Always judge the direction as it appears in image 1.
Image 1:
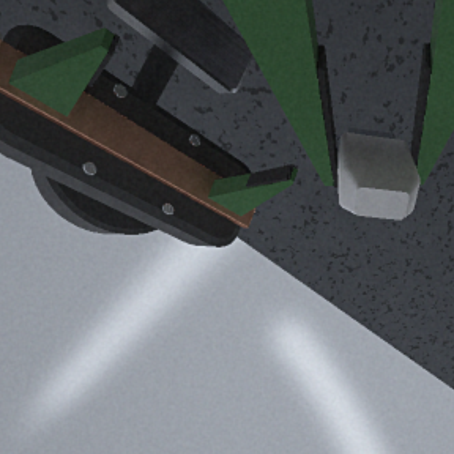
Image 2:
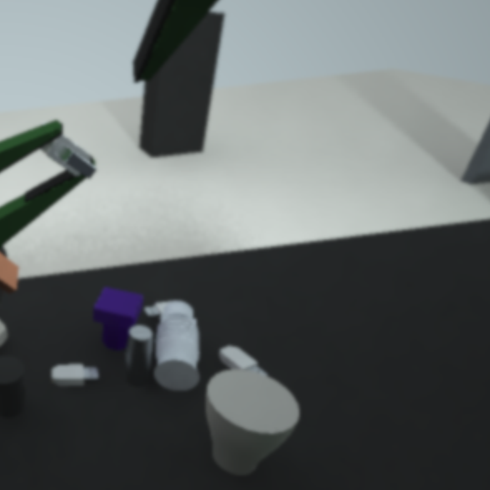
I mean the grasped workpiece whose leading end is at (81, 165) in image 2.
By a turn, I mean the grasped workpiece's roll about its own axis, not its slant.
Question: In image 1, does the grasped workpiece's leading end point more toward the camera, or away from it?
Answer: Away
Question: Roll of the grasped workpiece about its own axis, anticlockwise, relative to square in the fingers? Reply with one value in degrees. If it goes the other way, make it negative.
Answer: -9.3
